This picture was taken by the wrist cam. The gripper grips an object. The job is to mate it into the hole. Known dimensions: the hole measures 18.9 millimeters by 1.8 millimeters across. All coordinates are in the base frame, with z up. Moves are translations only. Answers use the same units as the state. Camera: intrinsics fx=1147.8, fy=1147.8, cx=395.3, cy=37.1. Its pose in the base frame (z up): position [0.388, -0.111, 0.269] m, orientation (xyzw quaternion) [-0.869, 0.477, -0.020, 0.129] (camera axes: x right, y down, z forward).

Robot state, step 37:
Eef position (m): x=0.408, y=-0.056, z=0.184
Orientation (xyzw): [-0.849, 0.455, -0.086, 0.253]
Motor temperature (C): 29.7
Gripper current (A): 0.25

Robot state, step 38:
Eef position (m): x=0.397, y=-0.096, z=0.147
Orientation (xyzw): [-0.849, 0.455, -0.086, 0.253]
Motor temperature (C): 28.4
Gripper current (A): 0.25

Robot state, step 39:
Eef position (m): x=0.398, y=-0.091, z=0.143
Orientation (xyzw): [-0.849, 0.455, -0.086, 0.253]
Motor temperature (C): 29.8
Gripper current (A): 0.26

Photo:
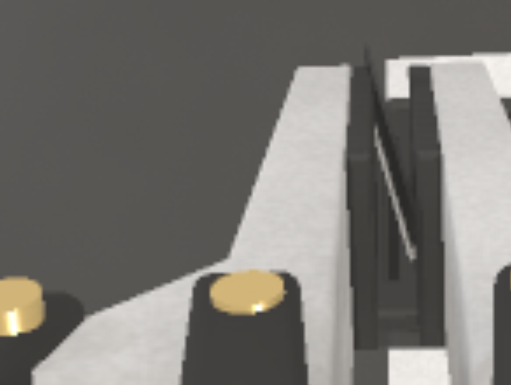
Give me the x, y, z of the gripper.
x=0.398, y=-0.091, z=0.143
